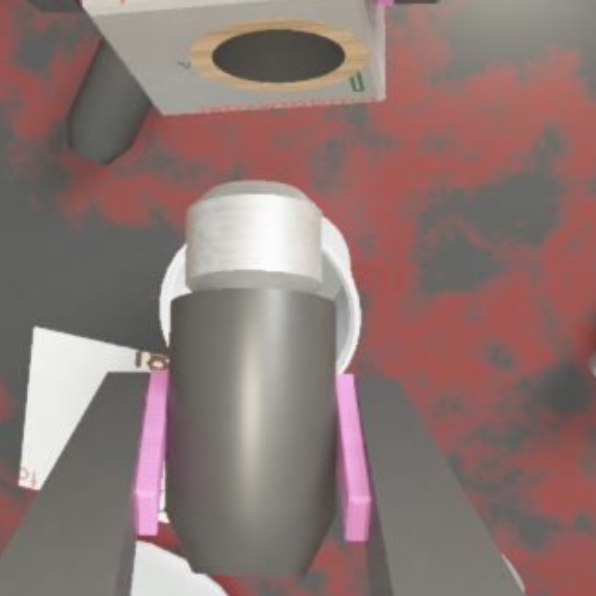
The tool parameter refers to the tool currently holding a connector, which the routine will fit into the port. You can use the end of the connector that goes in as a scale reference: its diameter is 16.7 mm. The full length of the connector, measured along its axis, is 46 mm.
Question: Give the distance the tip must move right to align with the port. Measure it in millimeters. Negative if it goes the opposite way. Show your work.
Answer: Tip at (254, 194), port at (278, 57)
Gap along the axis ≈ 17.9 mm
Pushed straight in, it lands at (256, 59)
Its miss has a component of 21.7 px left
Scale that way ≈ 7.89 px/mm
Offset = 21.7 / 7.89 = 2.8 mm
Answer: 2.8
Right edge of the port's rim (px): (345, 57)
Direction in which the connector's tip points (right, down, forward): [0.03, -0.97, 0.23]
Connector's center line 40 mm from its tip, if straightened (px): (249, 525)
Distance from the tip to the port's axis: 2.8 mm
